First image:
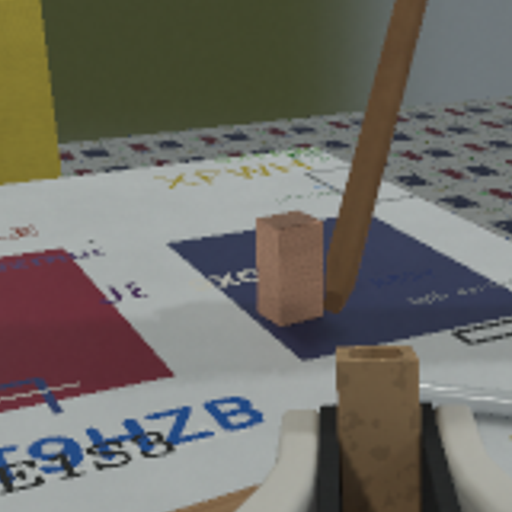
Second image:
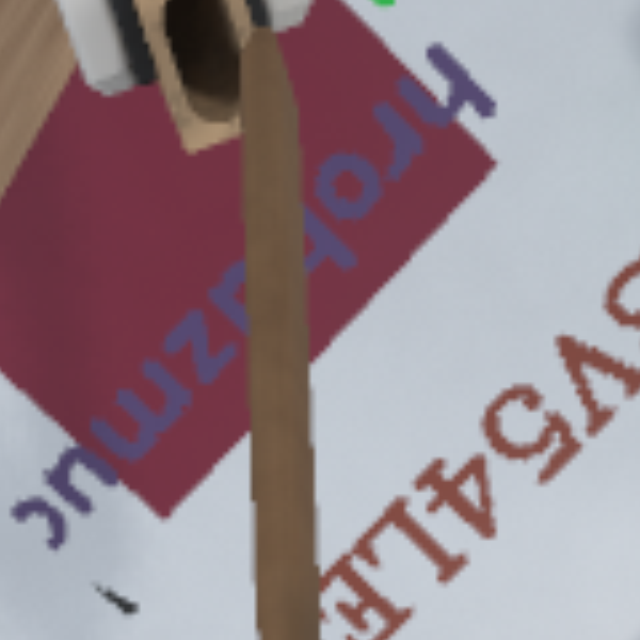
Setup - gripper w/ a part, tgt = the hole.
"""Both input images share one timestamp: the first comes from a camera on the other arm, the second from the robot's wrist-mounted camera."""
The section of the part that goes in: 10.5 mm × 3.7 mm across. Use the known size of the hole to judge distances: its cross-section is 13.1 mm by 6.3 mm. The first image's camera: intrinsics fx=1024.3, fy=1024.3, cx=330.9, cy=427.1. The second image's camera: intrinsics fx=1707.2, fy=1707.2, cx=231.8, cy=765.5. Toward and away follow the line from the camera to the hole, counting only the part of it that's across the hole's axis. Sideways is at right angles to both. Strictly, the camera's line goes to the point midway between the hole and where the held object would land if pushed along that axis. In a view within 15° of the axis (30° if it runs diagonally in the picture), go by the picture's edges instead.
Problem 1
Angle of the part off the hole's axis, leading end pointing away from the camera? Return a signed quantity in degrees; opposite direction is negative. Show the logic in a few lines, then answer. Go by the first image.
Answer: If it were straight, the part would be seen about 86° from end-on
It's seen about 113° from end-on
Its tail end leans 113 - 86 = 27° away from the camera, so its leading end points toward the camera
=> -27
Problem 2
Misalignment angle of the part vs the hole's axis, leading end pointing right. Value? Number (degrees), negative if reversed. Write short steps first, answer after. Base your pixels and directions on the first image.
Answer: Leading end at (332, 302)
30 mm back along its center line: (388, 91)
If it were straight, that would be at (324, 39)
The difference has a component of 63.0 px right
At about 8.26 px/mm, that's 63.0 / 8.26 = 7.6 mm
Its tail end leans asin(7.6 / 30) = 15° that way, so its leading end points left
=> -15
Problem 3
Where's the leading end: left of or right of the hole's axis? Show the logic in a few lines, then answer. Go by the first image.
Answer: Leading end at (332, 302), hole at (375, 352)
Gap along the axis ≈ 6.2 mm
Pushed straight in, it lands at (334, 354)
Its miss has a component of 40.7 px left
Scale that way ≈ 8.27 px/mm
Offset = 40.7 / 8.27 = 4.9 mm
=> left
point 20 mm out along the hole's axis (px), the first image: (371, 183)
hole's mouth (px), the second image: (207, 53)
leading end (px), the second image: (268, 52)
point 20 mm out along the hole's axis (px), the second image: (241, 122)
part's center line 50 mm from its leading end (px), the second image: (286, 541)
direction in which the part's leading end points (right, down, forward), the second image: [-0.02, -0.93, 0.37]
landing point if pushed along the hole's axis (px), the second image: (256, 32)
